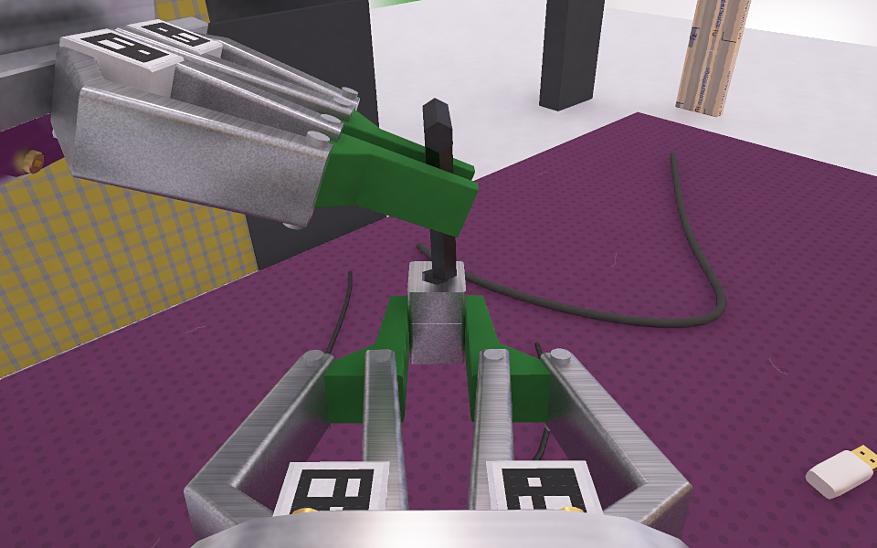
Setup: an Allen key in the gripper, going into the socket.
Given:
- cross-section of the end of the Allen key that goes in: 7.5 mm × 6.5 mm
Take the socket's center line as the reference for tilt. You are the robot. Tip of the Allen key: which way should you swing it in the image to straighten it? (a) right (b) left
b
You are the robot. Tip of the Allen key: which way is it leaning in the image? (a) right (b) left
a
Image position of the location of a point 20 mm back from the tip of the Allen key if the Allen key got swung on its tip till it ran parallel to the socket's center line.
(444, 206)
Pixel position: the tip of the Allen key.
(444, 274)
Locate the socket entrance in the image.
(436, 276)
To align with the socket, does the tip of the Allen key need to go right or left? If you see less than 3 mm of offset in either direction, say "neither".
neither
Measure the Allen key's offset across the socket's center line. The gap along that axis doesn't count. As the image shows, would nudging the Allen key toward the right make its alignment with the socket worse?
Yes
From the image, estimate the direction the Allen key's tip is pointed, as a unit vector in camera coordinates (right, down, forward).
[0.05, 0.83, 0.55]
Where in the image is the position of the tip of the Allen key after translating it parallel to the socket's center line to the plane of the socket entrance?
(444, 275)
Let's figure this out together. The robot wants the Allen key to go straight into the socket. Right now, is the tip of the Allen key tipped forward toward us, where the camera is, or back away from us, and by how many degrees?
Back away from us, 3.6 degrees.
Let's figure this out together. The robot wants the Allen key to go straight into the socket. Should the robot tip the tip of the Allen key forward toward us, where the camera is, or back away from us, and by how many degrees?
Forward toward us, 3.6 degrees.
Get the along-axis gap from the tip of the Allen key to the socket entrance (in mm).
0
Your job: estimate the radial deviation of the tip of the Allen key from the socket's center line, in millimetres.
2
